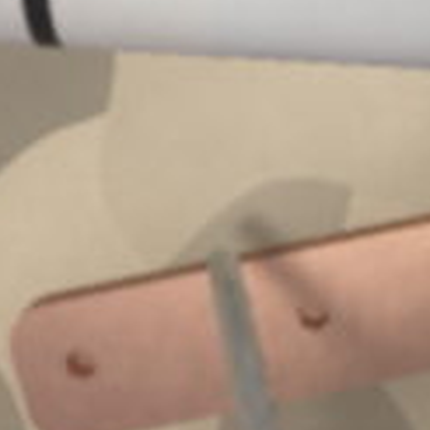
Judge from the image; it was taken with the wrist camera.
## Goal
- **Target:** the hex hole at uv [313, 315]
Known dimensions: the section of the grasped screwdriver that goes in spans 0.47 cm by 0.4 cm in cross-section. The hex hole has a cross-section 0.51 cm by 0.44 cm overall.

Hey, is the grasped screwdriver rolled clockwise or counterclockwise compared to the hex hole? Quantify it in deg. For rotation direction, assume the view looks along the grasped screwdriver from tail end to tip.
Unclear from this view: somewhere between 33° clockwise and 5° clockwise. A closer look or another angle would help.
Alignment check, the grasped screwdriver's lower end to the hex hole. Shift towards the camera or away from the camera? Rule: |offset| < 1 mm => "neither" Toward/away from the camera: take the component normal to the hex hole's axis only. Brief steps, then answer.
Tip at (222, 261), hex hole at (313, 315)
Gap along the axis ≈ 17.9 mm
Pushed straight in, it lands at (236, 229)
Its miss has a component of 61.1 px towards the camera
Scale that way ≈ 6.5 px/mm
Offset = 61.1 / 6.5 = 9.4 mm
So: away
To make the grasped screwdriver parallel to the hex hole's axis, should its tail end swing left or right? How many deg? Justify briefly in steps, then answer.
Tip at (222, 261)
30 mm back along its center line: (247, 373)
If it were straight, that would be at (192, 330)
The difference has a component of 64.5 px right
At about 8.67 px/mm, that's 64.5 / 8.67 = 7.4 mm
Its tail end leans asin(7.4 / 30) = 14° that way, so its tip points left
So: left, 14°
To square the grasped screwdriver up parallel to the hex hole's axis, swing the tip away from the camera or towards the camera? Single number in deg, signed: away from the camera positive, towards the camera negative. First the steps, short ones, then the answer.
Tip at (222, 261)
30 mm back along its center line: (247, 373)
If it were straight, that would be at (192, 330)
The difference has a component of 29.9 px away from the camera
At about 8.13 px/mm, that's 29.9 / 8.13 = 3.7 mm
Its tail end leans asin(3.7 / 30) = 7° that way, so its tip points towards the camera
So: 7
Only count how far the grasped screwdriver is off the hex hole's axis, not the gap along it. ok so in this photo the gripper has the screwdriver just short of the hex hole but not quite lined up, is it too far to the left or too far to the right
too far to the left
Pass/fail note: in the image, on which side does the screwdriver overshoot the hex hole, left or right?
Left
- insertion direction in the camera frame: [-0.01, -0.27, 0.96]
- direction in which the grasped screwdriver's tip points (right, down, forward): [-0.21, -0.44, 0.87]
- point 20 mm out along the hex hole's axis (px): (305, 359)
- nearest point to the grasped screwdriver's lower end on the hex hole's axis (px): (306, 354)
